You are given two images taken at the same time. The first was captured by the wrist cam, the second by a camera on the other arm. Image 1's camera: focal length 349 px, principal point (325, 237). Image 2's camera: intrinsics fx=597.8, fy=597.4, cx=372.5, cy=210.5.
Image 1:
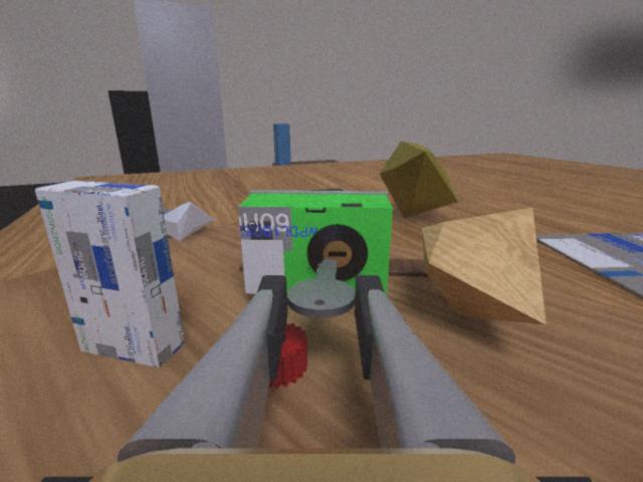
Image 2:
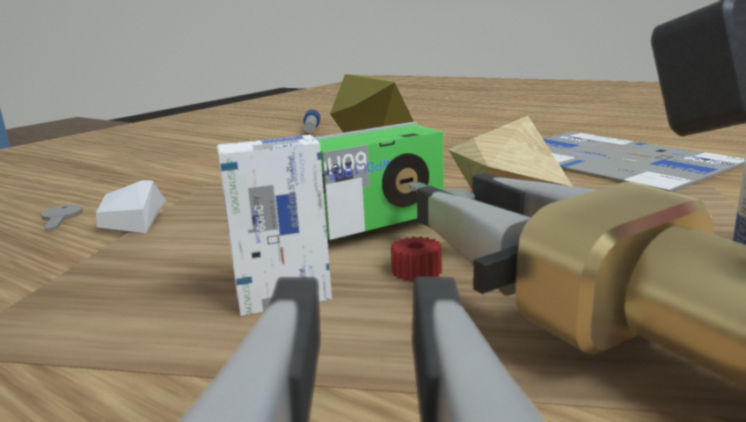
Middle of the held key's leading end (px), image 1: (328, 260)
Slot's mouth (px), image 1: (337, 254)
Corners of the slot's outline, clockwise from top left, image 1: (328, 251), (346, 251), (346, 256), (328, 256)
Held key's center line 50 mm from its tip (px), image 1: (318, 313)
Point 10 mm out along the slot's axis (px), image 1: (337, 262)
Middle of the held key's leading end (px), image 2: (410, 184)
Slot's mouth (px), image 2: (406, 180)
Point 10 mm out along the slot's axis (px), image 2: (416, 184)
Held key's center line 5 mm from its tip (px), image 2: (415, 186)
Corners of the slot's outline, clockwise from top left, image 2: (399, 179), (413, 176), (413, 181), (399, 184)
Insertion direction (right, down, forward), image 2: [-0.49, -0.26, 0.83]
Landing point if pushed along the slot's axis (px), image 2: (400, 180)
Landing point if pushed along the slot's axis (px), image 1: (328, 252)
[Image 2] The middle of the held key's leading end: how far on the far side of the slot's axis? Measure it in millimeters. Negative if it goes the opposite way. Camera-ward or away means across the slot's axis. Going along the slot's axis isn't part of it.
-4
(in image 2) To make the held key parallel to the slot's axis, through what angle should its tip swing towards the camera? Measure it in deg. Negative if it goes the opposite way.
3
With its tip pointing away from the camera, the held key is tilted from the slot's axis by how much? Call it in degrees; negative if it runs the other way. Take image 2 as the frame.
3
